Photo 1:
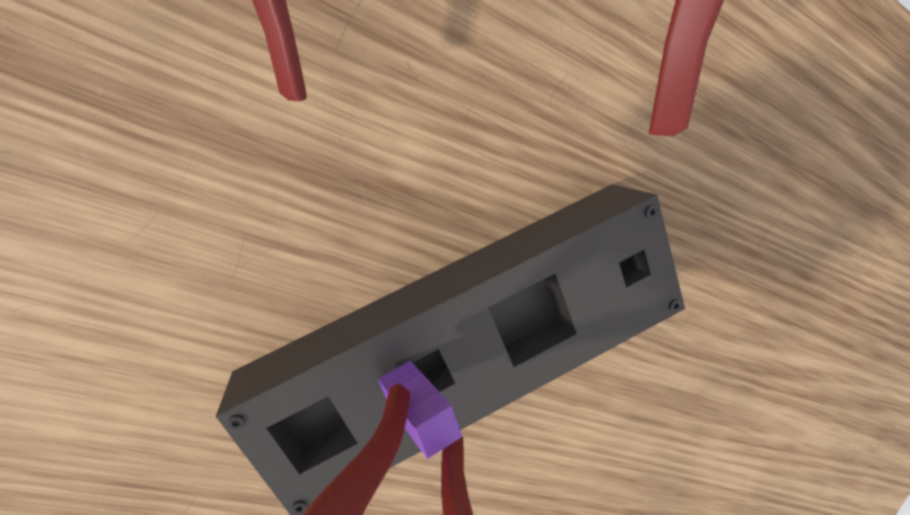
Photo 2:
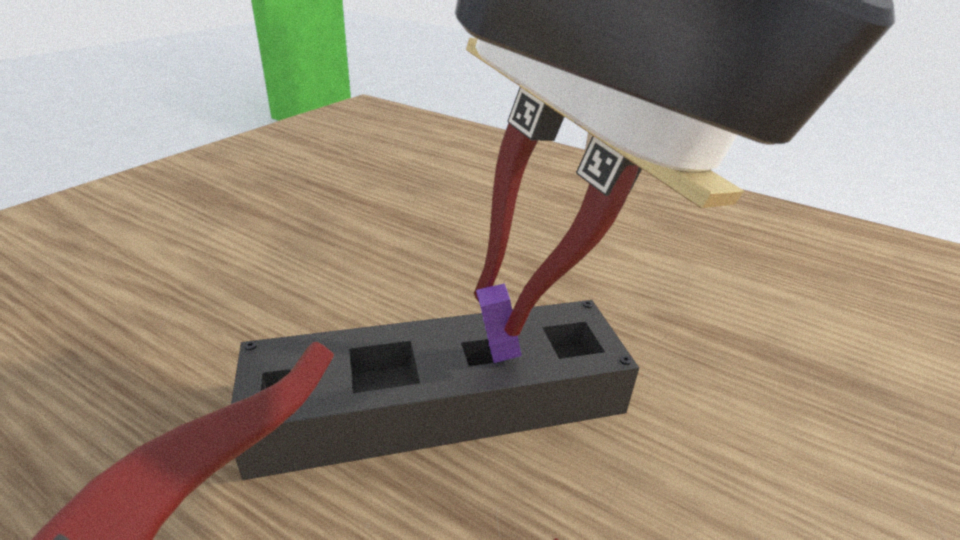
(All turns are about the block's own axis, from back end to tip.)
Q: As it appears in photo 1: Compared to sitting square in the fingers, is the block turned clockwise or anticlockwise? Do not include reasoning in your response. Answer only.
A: clockwise
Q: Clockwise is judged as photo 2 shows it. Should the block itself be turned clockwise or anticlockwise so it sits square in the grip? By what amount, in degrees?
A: anticlockwise, 25°
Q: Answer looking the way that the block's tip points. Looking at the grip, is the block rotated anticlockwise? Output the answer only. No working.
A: no
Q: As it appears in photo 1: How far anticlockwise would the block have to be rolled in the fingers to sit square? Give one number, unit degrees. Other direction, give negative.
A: 25
